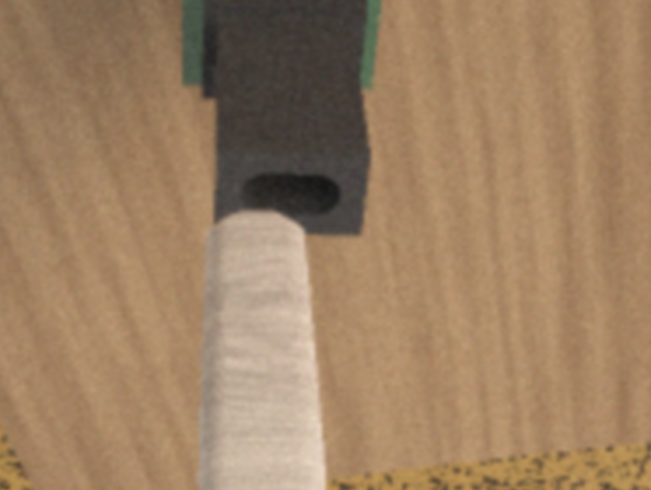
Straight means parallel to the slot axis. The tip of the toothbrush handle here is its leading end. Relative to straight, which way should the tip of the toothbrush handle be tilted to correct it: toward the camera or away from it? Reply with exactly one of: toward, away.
toward
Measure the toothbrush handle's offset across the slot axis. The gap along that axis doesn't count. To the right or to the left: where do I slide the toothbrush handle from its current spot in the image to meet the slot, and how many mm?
To the right, 4 mm
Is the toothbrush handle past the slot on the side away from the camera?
No
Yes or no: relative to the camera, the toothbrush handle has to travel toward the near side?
No
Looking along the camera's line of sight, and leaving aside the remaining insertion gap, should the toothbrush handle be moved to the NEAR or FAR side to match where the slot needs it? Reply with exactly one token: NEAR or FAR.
FAR
